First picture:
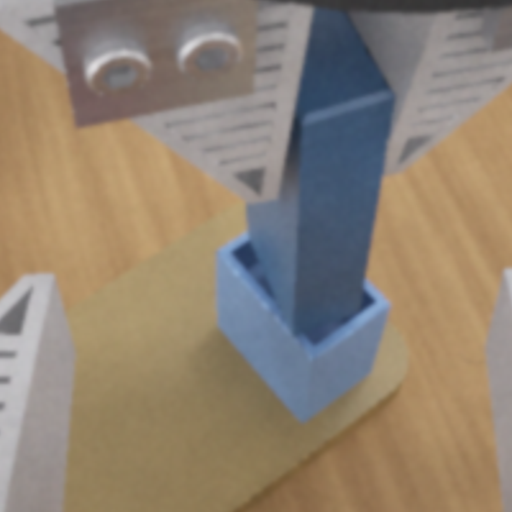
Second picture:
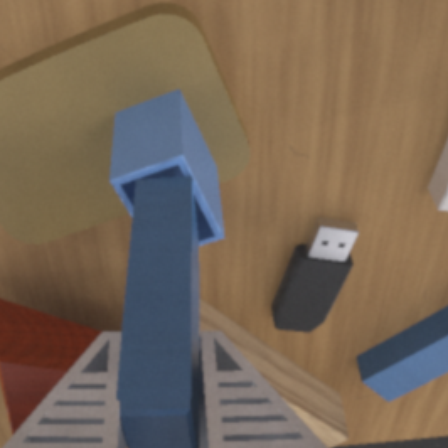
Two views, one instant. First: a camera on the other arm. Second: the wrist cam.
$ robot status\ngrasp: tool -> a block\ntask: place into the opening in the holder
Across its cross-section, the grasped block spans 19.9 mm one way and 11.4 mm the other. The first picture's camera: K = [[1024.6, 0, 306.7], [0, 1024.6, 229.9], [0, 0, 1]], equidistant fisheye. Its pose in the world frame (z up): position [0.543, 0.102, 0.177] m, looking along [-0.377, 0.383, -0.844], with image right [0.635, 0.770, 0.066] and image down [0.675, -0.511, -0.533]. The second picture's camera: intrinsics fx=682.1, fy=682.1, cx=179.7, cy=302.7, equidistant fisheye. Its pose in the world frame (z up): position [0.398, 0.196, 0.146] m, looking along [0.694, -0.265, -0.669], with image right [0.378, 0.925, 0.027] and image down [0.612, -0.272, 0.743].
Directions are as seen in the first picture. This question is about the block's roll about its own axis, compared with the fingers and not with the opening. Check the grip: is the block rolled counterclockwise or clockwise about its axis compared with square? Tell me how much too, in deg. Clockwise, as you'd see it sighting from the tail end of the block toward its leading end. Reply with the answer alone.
6° counterclockwise
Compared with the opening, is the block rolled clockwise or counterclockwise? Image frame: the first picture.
Clockwise
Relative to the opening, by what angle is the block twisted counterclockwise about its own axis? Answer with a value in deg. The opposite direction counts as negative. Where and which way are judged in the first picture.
-17
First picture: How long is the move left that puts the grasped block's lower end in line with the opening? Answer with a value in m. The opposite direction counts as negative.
-0.0002
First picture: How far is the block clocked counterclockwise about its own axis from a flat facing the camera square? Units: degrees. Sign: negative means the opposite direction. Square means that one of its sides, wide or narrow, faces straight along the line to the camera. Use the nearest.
25
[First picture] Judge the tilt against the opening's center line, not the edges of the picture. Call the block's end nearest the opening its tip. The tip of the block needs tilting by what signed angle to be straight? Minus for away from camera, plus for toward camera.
+2°
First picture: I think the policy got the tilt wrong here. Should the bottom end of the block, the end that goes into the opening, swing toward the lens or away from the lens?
toward
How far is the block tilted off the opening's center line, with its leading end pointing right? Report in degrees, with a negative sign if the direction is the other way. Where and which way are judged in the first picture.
2
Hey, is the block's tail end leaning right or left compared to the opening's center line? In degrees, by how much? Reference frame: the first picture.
2° left
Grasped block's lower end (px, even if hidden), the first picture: (302, 274)
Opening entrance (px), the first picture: (302, 276)
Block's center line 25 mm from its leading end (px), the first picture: (306, 189)
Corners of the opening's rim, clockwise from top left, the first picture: (229, 252), (292, 211), (377, 301), (314, 347)
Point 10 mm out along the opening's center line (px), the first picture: (306, 244)
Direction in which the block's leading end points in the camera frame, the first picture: [-0.03, 0.51, 0.86]
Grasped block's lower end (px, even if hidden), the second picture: (169, 212)
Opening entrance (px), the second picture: (169, 211)
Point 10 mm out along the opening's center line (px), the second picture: (170, 243)
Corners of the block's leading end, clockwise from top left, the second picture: (140, 180), (188, 176), (195, 241), (151, 244)
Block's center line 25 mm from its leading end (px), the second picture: (165, 300)
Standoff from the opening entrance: 0.0005 m
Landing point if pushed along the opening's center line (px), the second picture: (168, 210)
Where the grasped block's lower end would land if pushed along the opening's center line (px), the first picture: (301, 275)
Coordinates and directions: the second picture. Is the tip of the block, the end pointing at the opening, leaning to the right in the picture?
Yes
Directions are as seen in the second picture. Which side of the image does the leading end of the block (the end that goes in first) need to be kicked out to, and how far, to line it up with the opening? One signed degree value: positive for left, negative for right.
2°
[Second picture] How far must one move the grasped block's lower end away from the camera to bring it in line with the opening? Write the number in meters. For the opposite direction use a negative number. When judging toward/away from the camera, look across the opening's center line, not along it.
0.0002
